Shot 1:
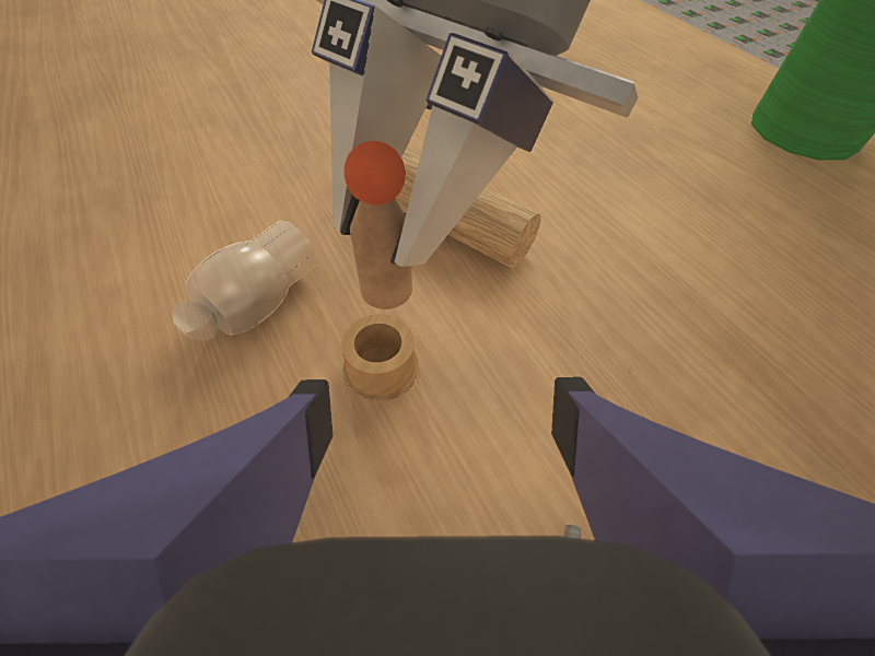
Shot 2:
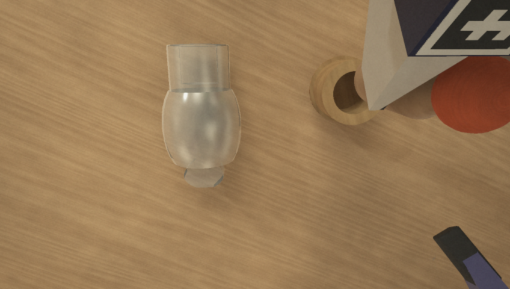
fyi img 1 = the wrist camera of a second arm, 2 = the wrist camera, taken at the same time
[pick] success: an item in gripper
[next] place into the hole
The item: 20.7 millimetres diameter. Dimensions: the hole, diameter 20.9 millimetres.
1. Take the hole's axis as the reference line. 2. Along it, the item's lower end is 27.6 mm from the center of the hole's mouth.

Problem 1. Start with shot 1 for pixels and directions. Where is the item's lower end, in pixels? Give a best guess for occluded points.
[386, 289]
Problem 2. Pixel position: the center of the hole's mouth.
[378, 342]
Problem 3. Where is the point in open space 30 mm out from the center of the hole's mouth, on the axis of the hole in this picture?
[372, 298]
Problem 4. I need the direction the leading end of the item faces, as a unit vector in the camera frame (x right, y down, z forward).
[-0.03, 0.58, 0.82]
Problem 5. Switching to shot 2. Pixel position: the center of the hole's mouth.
[354, 92]
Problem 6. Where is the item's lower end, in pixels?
[379, 78]
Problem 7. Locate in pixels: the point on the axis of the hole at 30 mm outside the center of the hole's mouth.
[379, 100]
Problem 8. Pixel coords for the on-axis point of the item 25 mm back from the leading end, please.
[411, 83]
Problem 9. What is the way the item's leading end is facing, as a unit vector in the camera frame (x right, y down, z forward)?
[-0.05, -0.26, 0.96]
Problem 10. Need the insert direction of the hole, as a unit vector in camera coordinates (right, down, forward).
[-0.04, -0.25, 0.97]
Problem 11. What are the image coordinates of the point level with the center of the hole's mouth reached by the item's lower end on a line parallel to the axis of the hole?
[355, 75]
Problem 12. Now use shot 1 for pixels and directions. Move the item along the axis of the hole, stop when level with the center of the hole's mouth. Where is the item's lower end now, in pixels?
[390, 330]
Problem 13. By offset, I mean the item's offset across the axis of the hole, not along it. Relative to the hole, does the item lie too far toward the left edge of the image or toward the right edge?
It lies too far toward the right edge.
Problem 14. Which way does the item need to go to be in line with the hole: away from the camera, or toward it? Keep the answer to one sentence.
It needs to go toward the camera.
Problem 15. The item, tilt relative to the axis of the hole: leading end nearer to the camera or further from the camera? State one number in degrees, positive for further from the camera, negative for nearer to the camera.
1
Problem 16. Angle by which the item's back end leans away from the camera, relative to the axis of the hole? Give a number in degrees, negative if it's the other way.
-1
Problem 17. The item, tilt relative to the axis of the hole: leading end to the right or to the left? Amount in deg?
0 deg
